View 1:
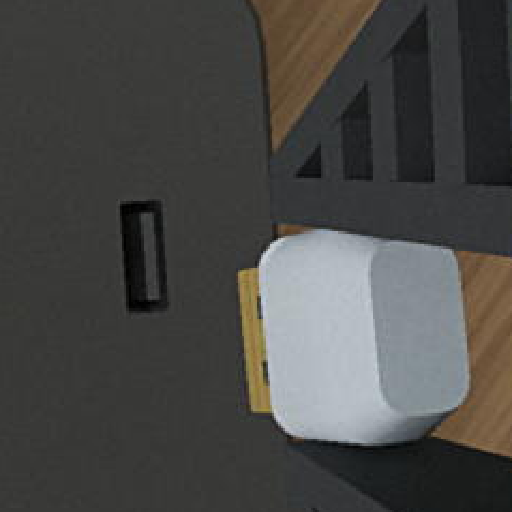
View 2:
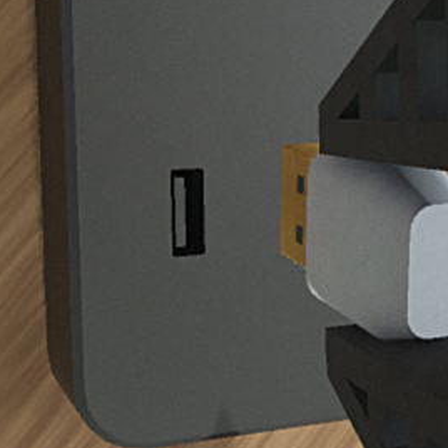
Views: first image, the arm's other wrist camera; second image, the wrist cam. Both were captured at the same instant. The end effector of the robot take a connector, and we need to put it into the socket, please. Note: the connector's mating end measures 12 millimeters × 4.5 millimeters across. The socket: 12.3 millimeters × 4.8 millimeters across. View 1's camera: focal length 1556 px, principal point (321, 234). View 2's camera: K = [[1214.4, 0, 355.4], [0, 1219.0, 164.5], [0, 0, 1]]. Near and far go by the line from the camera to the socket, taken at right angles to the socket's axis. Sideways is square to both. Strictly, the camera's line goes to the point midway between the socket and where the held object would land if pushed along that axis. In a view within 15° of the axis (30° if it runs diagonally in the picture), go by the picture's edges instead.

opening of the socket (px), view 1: (144, 256)
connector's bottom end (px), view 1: (268, 339)
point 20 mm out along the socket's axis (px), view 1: (199, 257)
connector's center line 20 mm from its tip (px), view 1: (353, 331)
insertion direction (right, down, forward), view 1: [-0.37, 0.01, 0.93]
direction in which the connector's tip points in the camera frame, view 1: [-0.35, 0.09, 0.93]
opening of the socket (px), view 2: (188, 212)
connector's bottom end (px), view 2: (299, 197)
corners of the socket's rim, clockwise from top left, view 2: (170, 169), (203, 167), (205, 254), (172, 257)
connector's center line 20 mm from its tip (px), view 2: (380, 239)
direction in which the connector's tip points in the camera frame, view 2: [-0.42, -0.17, 0.89]
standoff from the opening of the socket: 41 mm
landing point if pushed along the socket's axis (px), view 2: (192, 163)
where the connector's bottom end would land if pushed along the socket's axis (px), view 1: (141, 320)

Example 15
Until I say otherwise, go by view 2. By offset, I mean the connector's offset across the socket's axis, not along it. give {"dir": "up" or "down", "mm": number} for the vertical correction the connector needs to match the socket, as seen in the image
{"dir": "down", "mm": 7}

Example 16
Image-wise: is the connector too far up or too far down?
Too far up

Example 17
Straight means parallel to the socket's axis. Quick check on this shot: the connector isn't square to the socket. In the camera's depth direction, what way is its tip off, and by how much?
Toward the camera, 3°

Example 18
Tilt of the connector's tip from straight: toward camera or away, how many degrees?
Toward, 3°

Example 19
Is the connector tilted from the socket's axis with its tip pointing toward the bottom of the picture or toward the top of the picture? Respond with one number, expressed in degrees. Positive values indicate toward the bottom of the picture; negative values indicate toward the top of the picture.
-4

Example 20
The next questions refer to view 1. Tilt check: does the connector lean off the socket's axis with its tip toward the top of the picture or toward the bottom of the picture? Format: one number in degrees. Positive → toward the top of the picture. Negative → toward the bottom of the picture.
-4

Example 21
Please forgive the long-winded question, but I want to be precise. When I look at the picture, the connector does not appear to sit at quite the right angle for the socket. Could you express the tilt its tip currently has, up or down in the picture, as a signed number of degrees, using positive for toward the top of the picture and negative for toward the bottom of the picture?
-4°
